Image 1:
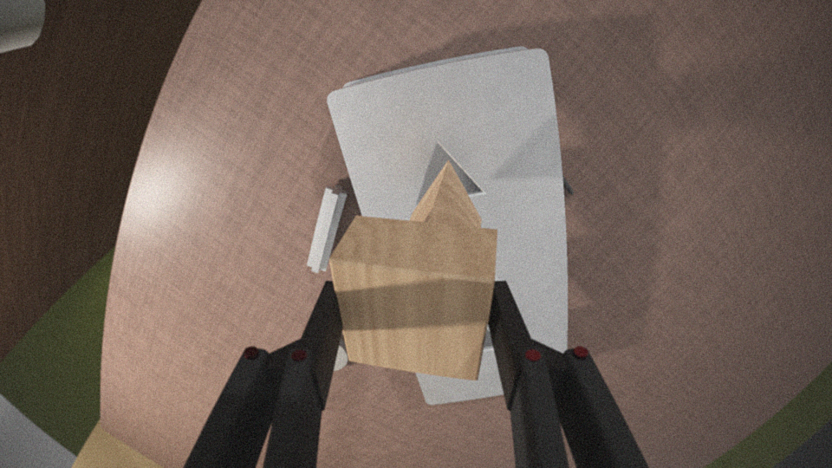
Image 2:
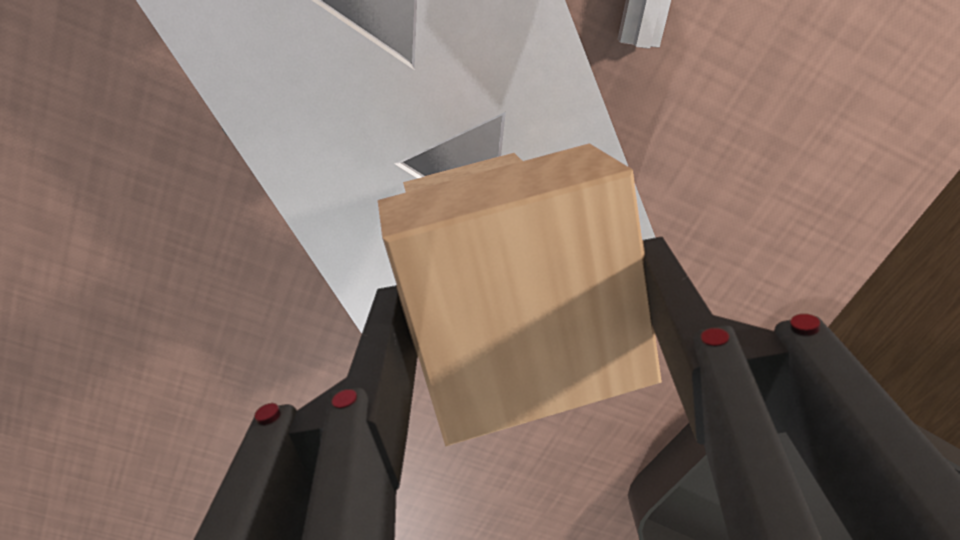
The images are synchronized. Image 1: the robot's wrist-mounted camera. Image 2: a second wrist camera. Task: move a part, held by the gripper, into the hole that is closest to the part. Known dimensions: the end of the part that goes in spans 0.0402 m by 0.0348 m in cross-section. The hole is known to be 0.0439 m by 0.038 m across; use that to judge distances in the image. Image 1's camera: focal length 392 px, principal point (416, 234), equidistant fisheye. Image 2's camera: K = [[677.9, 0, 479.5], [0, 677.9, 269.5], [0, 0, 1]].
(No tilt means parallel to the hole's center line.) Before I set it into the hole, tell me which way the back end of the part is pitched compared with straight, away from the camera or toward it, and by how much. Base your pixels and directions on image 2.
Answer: Toward the camera by 7°

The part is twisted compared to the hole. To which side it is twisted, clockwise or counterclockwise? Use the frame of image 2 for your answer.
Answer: Clockwise

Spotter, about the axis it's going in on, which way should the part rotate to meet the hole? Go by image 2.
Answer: Counterclockwise

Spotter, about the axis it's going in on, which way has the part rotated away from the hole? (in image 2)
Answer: Clockwise

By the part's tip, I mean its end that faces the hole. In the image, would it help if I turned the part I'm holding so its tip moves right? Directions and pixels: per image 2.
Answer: Yes
